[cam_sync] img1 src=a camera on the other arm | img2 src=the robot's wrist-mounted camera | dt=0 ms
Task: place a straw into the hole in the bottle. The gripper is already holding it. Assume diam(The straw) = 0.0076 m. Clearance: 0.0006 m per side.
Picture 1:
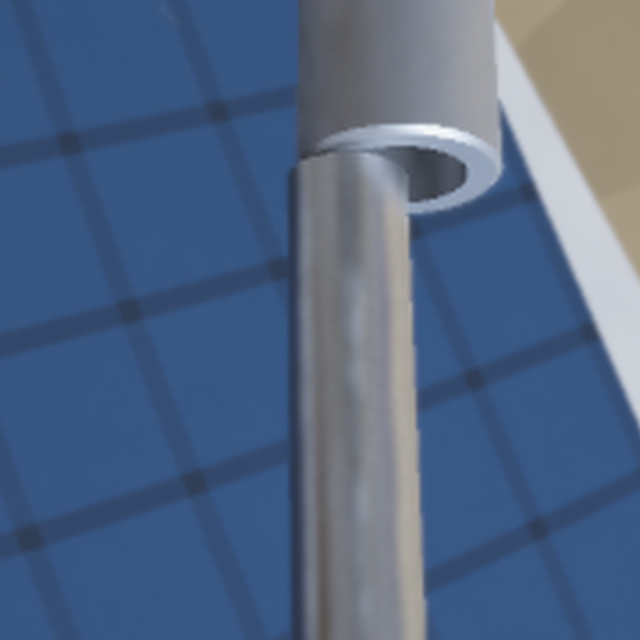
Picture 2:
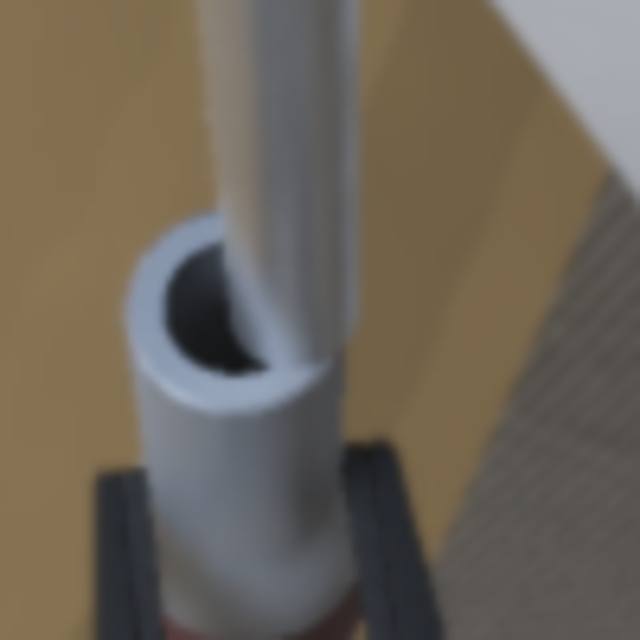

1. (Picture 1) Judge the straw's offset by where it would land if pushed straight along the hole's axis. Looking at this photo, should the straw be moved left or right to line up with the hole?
It should be moved right.
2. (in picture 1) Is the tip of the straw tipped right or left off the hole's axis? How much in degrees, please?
1.1° left
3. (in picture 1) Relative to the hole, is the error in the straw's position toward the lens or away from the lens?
Toward the lens
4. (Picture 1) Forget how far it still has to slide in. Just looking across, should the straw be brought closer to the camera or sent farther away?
farther away
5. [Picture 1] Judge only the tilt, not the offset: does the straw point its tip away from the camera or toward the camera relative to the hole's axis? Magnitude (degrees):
0.6° away
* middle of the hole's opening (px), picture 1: [399, 175]
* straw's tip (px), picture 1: [346, 178]
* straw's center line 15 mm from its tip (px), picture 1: [351, 403]
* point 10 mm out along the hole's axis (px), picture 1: [402, 322]
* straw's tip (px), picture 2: [294, 309]
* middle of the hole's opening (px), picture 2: [236, 307]
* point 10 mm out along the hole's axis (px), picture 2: [232, 242]
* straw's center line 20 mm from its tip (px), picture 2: [287, 176]
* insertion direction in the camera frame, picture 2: [0.03, 0.55, 0.84]
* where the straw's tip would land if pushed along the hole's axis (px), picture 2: [294, 312]
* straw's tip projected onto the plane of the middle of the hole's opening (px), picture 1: [346, 171]
